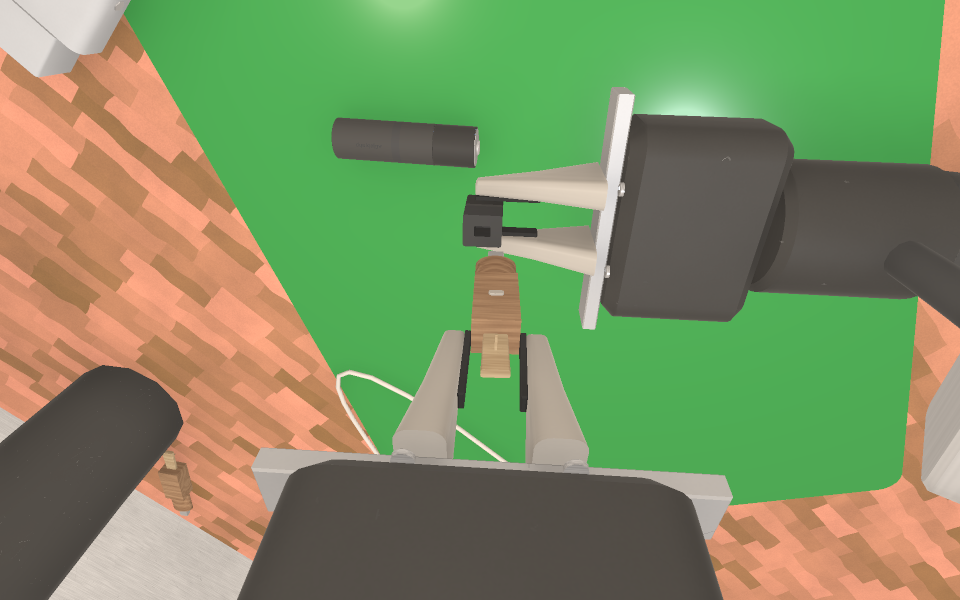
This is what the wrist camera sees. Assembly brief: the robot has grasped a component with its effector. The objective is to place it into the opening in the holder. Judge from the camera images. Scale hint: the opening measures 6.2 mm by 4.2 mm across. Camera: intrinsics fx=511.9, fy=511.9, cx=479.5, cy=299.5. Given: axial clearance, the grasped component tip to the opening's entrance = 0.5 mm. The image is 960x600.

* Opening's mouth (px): [482, 231]
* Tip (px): [495, 255]
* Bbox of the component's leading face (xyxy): [487, 250, 503, 260]
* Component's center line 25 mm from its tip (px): [495, 287]
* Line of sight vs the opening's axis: 23.6°
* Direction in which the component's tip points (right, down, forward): [0.03, -0.51, 0.86]
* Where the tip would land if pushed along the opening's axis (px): [495, 255]
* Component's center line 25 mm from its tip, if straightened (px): [493, 287]
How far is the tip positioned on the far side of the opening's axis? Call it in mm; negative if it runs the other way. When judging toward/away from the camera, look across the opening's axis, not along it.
9.4
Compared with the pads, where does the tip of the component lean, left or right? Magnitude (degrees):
Left, 1.5°
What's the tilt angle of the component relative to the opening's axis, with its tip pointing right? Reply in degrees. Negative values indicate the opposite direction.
-1.5
